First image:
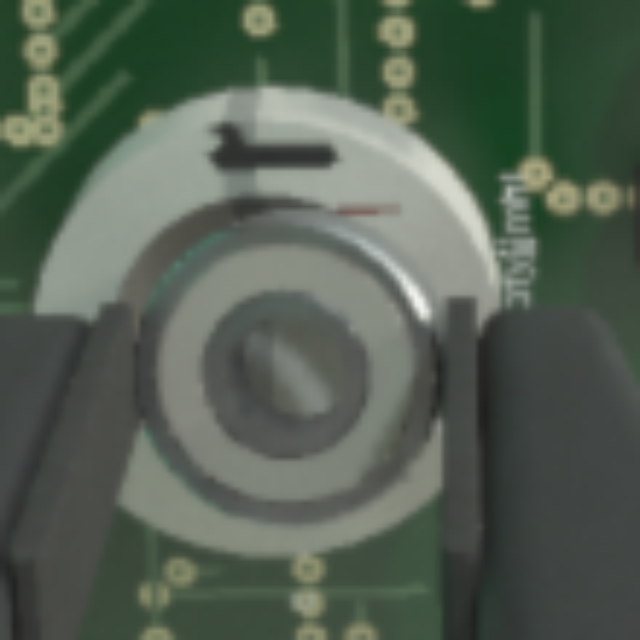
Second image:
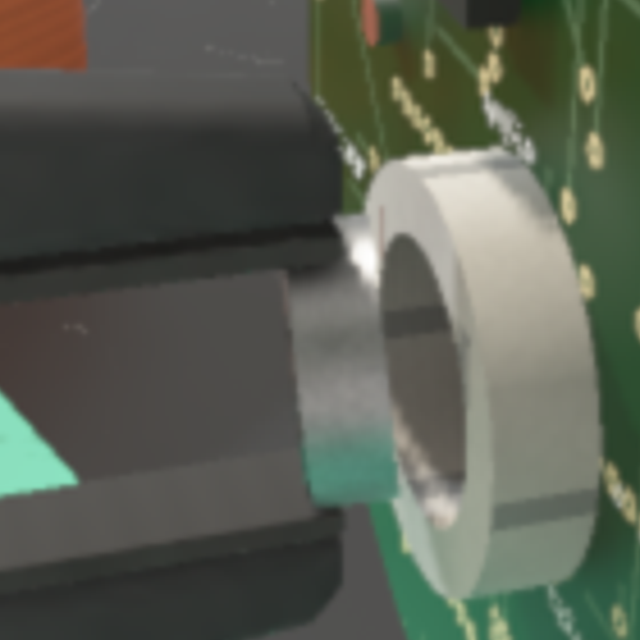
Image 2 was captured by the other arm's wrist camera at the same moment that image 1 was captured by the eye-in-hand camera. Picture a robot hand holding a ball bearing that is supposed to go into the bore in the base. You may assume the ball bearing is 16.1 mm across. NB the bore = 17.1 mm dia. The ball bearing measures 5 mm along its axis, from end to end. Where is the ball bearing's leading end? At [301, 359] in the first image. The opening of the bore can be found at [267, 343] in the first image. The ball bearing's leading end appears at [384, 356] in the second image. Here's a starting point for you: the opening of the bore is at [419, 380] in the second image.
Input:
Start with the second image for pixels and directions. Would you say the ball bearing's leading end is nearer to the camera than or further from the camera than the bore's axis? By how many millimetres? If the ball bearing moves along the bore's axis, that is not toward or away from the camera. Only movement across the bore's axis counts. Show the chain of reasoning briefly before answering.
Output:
The second image: leading end at [384, 356], bore at [419, 380]
The first image: leading end at [301, 359], bore at [267, 343]
Let g be the gap along the axis, d the offset away from the second image's camera, and s the offset downward in the second image
s ≈ -1.6 mm
In the second image it looks 1.8 mm out along the axis: 0.96 g + 0.27 d = 1.8
In the first image it looks 0.4 mm out along the axis: 0.38 g - 0.65 d + 0.65 s = 0.4
Solving: g = 2.1 mm, d = -1.0 mm
Answer: nearer, 1.0 mm
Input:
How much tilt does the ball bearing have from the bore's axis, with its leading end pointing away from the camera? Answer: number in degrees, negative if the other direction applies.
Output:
-14
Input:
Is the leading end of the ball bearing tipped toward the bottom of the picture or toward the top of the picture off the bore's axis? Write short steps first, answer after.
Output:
Leading end at [384, 356]
10 mm back along its center line: [206, 375]
If it were straight, that would be at [209, 381]
The difference has a component of 5.9 px toward the top of the picture
At about 18.04 px/mm, that's 5.9 / 18.04 = 0.3 mm
Its back end leans asin(0.3 / 10) = 2° that way, so its leading end points toward the bottom of the picture
Answer: down
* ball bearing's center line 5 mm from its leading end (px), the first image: [285, 375]
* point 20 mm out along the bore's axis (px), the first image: [235, 505]
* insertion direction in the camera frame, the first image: [0.00, -0.29, 0.96]
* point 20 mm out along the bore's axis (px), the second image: [66, 432]
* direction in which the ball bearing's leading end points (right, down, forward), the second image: [0.99, -0.11, 0.07]
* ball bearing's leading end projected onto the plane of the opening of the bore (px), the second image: [420, 350]
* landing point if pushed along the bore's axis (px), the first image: [304, 344]
